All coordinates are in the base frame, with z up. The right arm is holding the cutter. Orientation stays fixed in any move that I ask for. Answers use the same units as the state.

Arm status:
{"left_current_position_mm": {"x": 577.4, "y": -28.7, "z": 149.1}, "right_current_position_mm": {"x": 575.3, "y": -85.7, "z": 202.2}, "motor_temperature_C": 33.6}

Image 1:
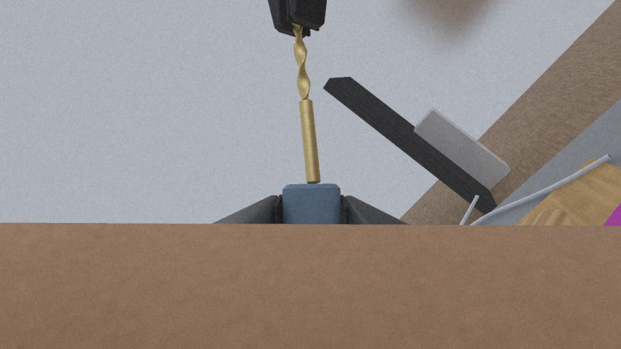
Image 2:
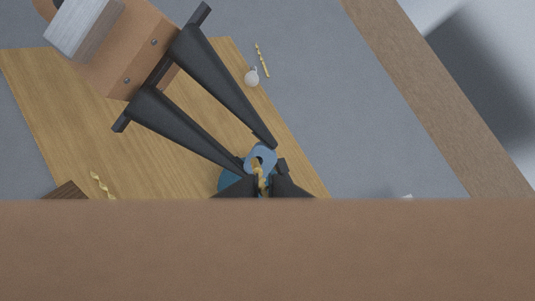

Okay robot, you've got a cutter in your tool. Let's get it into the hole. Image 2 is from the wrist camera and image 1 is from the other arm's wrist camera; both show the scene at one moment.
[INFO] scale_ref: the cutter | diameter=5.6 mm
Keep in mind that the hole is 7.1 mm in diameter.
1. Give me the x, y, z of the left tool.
{"x": 577.4, "y": -28.7, "z": 149.1}
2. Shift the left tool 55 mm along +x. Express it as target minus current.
{"x": 55.0, "y": 0.0, "z": 0.0}
